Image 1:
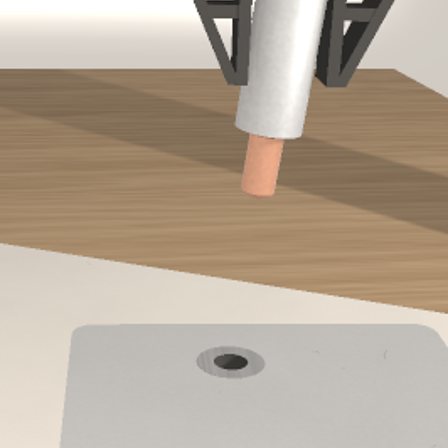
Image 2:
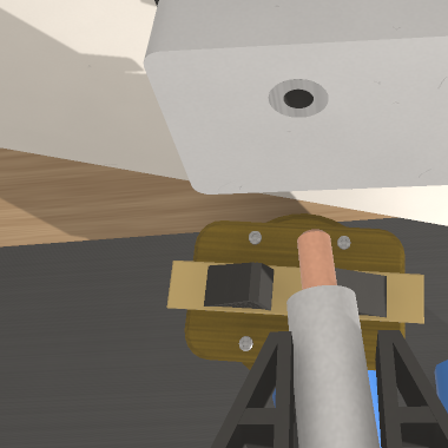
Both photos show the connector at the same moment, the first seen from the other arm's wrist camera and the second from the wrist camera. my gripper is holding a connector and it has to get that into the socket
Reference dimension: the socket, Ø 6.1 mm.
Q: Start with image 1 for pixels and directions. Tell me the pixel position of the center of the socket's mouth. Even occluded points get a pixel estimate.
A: x=230, y=361

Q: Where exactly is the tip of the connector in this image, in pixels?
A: x=256, y=195

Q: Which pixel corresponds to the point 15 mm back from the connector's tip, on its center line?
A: x=272, y=104

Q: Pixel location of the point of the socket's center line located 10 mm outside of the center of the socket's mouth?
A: x=233, y=310

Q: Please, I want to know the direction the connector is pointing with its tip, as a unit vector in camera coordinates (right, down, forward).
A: [-0.13, 0.90, 0.42]

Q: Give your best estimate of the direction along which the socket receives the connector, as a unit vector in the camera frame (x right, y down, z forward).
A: [-0.02, 0.91, 0.42]

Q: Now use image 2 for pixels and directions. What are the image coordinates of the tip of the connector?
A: x=313, y=234

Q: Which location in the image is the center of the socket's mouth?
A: x=298, y=98

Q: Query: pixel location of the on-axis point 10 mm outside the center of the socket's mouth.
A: x=297, y=139

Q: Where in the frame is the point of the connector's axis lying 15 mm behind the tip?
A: x=324, y=326

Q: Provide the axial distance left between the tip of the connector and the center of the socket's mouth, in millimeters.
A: 30 mm

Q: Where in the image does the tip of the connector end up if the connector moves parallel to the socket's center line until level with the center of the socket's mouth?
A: x=312, y=94

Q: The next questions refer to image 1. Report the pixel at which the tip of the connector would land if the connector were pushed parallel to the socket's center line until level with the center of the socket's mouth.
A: x=246, y=359

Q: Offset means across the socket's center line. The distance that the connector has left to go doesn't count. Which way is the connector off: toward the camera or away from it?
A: Away from the camera, 1 mm.

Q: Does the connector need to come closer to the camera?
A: Yes.

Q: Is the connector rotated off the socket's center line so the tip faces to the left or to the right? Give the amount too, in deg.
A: Left, 6 degrees

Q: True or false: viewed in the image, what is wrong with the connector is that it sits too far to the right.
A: True

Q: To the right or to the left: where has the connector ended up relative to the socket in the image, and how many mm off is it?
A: To the right, 3 mm

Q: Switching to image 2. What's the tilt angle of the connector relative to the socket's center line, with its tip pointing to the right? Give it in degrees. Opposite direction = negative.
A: -6

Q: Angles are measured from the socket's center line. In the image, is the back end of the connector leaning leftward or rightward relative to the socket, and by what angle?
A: Rightward, 6°

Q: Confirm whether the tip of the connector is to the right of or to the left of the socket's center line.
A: Right

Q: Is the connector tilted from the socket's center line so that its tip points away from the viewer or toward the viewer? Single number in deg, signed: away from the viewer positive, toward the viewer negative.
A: 0
